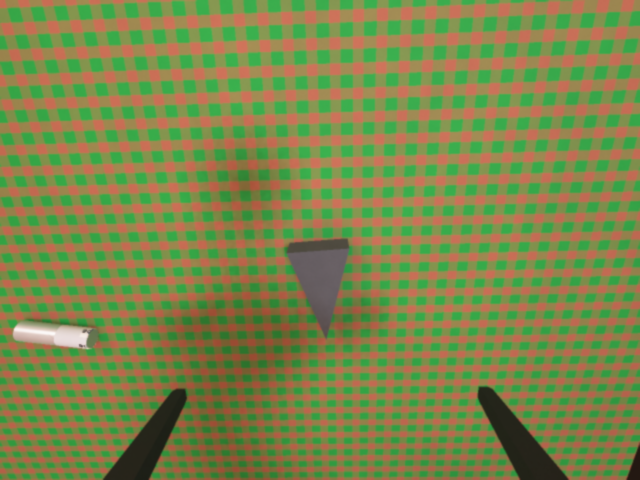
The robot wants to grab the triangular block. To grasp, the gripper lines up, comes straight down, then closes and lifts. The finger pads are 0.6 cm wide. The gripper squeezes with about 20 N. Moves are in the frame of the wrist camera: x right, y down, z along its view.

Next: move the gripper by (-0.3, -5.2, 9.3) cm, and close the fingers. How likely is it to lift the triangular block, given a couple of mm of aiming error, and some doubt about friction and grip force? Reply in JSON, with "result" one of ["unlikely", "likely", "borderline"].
{"result": "borderline"}

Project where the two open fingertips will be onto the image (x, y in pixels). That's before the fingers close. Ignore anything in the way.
(238, 244) and (404, 242)

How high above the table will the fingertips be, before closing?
0.9 cm

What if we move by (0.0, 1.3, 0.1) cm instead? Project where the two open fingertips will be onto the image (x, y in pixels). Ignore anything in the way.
(187, 428) and (476, 427)

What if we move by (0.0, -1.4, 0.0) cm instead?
(186, 355) and (477, 352)

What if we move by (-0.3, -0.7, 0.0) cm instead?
(177, 374) and (469, 372)

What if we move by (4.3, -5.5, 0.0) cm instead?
(304, 239) and (598, 234)
